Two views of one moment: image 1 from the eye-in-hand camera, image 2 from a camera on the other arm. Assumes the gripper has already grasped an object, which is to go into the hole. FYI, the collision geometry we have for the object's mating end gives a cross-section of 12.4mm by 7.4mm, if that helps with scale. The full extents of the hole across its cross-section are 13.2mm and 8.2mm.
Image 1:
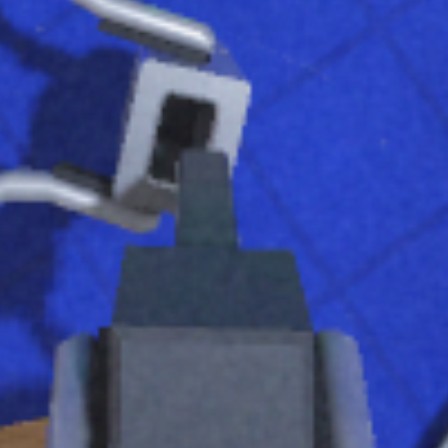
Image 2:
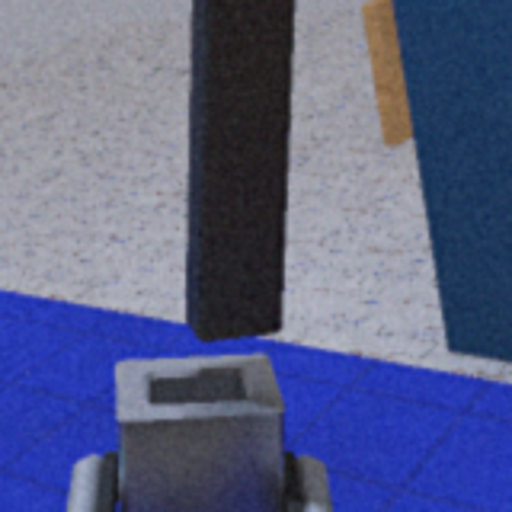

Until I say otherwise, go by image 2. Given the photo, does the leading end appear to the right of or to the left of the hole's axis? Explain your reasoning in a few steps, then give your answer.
Leading end at (233, 328), hole at (196, 385)
Gap along the axis ≈ 6.1 mm
Pushed straight in, it lands at (233, 369)
Its miss has a component of 36.9 px right
Scale that way ≈ 7.22 px/mm
Offset = 36.9 / 7.22 = 5.1 mm
=> Right

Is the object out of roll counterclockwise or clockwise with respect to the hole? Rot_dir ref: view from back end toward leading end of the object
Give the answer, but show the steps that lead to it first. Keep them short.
Across its leading end, its midline runs from (195, 333) to (269, 324)
Matched to the hole, that would run from (194, 329) to (271, 328)
So it's rolled about 12° counterclockwise
=> Counterclockwise

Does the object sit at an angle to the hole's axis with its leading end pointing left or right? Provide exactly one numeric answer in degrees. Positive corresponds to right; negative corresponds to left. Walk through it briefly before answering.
Leading end at (233, 328)
30 mm back along its center line: (239, 120)
If it were straight, that would be at (231, 119)
The difference has a component of 8.1 px right
At about 7.47 px/mm, that's 8.1 / 7.47 = 1.1 mm
Its back end leans asin(1.1 / 30) = 2° that way, so its leading end points left
=> -2

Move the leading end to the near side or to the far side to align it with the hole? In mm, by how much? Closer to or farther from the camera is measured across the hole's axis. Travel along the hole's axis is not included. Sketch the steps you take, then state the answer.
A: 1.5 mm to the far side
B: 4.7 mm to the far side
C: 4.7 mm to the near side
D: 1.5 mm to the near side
Leading end at (233, 328), hole at (196, 385)
Gap along the axis ≈ 6.1 mm
Pushed straight in, it lands at (233, 369)
Its miss has a component of 16.2 px to the far side
Scale that way ≈ 3.42 px/mm
Offset = 16.2 / 3.42 = 4.7 mm
=> C
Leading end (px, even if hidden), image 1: (203, 191)
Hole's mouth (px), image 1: (182, 141)
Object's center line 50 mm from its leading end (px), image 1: (206, 285)
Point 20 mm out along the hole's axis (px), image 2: (194, 246)
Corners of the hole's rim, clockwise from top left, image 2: (147, 374), (241, 369), (248, 397), (149, 403)
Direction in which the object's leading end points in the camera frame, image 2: [-0.02, 0.98, 0.21]
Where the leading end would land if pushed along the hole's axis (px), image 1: (201, 183)

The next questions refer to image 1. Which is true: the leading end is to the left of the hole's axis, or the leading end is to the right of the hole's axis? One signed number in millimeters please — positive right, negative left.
2.9

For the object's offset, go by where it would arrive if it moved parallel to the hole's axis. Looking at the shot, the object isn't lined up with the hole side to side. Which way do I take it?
Left

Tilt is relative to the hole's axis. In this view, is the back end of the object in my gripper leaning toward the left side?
Yes

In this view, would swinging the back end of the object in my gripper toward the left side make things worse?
Yes
